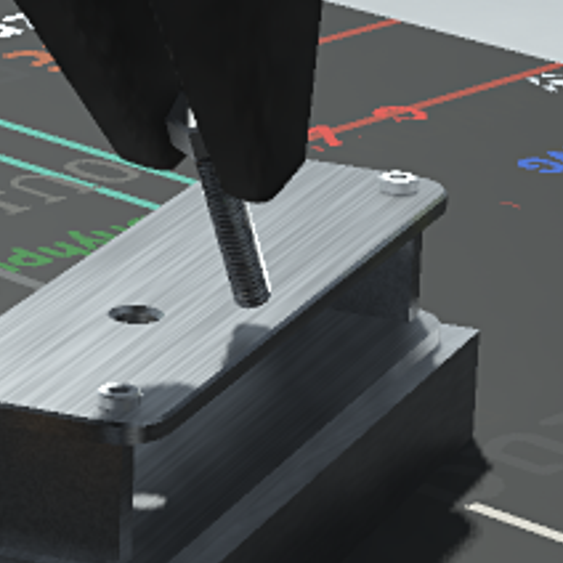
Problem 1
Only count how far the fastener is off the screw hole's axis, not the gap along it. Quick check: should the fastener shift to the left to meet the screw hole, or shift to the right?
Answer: It should shift to the left.
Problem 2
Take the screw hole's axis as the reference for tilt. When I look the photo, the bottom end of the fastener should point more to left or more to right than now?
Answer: left
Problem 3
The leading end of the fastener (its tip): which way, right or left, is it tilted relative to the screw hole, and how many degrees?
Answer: Right, 13°
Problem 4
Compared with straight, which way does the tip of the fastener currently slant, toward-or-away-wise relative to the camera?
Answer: Away from the camera
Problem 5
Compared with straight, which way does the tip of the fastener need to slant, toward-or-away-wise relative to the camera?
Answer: Toward the camera
